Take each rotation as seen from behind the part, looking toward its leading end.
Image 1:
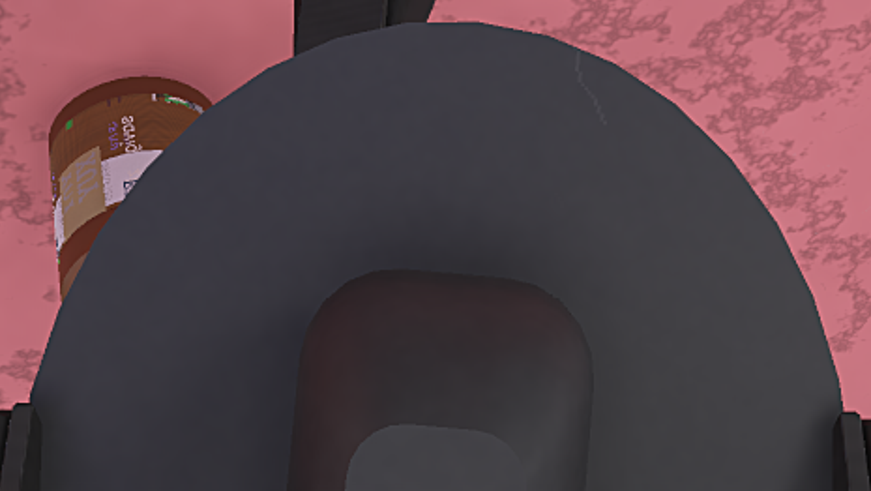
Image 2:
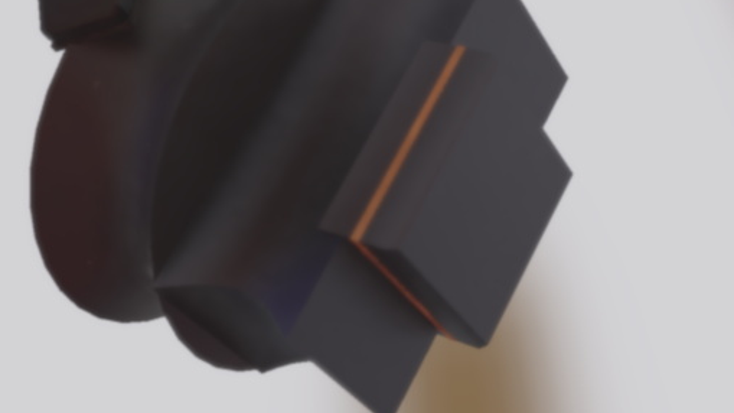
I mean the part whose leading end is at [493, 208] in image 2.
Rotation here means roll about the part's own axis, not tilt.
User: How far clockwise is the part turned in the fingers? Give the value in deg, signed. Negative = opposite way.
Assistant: 4
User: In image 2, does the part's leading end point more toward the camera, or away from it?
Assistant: Toward
